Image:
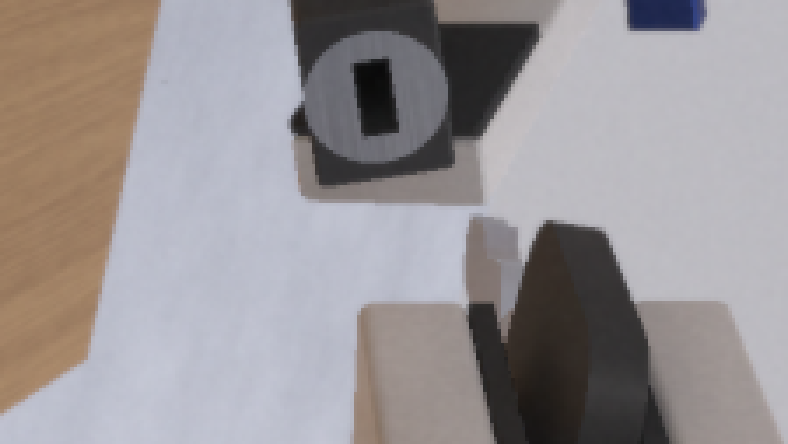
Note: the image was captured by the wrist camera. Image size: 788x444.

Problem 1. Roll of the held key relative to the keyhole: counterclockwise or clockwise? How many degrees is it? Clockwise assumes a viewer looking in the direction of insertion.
Clockwise, 20.1 degrees
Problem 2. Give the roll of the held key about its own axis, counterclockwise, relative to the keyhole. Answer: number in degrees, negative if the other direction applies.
-20.1
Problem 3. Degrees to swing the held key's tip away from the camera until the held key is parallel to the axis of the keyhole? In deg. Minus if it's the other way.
-4.8
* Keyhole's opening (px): [375, 97]
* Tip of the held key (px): [485, 228]
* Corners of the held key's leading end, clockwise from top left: [471, 213], [504, 219], [498, 242], [465, 236]
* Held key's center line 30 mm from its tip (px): [533, 398]
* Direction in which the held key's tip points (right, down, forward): [0.01, -0.42, 0.91]
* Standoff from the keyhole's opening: 25.0 mm
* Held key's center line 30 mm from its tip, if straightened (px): [536, 430]
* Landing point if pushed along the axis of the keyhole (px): [451, 95]
